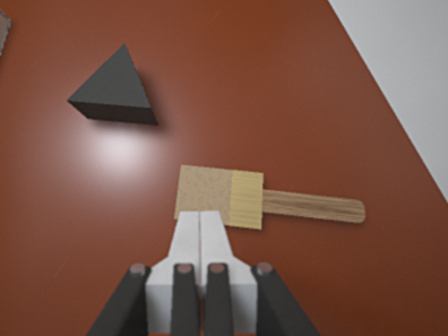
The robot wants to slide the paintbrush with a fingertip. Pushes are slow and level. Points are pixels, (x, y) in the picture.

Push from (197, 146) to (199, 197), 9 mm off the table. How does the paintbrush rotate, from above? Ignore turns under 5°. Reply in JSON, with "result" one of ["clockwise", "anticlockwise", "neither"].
{"result": "anticlockwise"}
